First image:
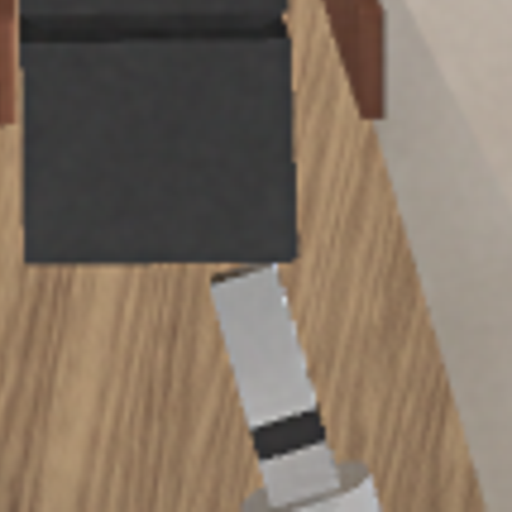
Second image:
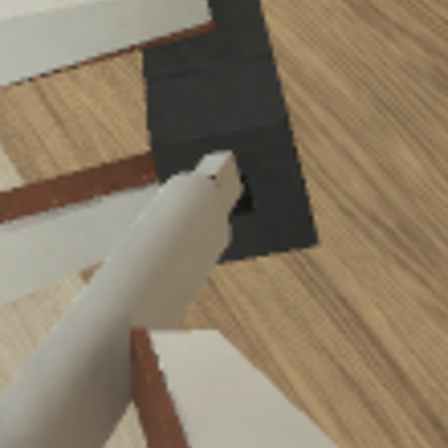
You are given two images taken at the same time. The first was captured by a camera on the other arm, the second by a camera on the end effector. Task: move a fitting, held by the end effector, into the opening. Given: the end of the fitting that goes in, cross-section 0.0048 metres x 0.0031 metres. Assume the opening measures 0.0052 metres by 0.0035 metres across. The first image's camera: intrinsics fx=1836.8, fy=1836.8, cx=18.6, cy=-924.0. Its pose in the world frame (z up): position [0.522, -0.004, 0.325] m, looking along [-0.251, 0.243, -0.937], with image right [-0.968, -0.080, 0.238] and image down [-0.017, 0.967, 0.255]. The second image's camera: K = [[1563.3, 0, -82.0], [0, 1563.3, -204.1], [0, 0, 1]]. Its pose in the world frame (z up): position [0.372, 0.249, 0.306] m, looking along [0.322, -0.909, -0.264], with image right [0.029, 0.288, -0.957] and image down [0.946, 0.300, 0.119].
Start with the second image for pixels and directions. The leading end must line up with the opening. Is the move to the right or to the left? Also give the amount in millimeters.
Right, 0.7 mm
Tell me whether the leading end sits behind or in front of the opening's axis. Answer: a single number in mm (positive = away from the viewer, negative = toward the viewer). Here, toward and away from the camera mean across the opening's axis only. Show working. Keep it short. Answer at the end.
The second image: leading end at (225, 172), opening at (235, 196)
The first image: leading end at (242, 270), opening at (152, 207)
Let g be the gap along the axis, d the offset away from the second image's camera, and s the offset to the right in the second image
s ≈ -0.7 mm
In the second image it looks -2.9 mm out along the axis: 0.55 g + 0.83 d = -2.9
In the first image it looks 3.8 mm out along the axis: 0.91 g + 0.06 d - 0.4 s = 3.8
Solving: g = 4.3 mm, d = -6.3 mm
Final answer: -6.3
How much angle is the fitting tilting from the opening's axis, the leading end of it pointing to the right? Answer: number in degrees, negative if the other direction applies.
16
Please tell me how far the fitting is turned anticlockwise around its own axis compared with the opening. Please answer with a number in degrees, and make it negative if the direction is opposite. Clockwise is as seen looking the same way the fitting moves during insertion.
4
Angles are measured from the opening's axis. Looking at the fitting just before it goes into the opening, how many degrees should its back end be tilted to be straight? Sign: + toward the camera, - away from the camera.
-15°
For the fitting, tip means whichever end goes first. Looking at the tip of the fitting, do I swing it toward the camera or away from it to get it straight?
Toward
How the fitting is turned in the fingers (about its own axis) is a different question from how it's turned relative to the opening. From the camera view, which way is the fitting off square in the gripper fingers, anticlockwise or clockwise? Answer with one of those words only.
anticlockwise
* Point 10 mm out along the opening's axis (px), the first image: (156, 359)
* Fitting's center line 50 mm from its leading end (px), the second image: (92, 365)
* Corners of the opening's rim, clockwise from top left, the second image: (215, 181), (245, 175), (254, 212), (225, 217)
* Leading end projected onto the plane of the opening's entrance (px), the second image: (222, 152)
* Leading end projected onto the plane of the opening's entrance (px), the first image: (240, 207)
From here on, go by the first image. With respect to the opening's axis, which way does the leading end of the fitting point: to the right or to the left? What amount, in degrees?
Left, 17°
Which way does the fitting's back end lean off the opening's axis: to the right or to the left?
Right
